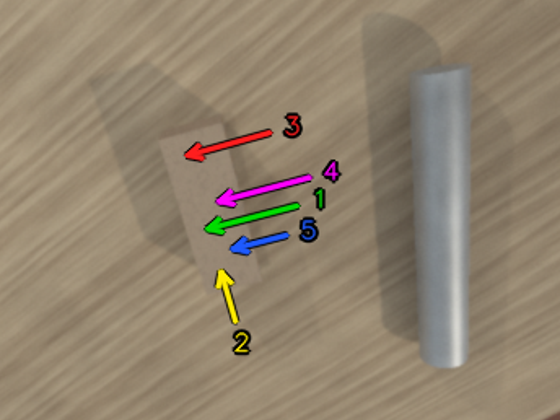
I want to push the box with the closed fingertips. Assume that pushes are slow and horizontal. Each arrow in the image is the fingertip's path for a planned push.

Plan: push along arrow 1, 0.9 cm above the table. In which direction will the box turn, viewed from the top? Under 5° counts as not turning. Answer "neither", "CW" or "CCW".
CW
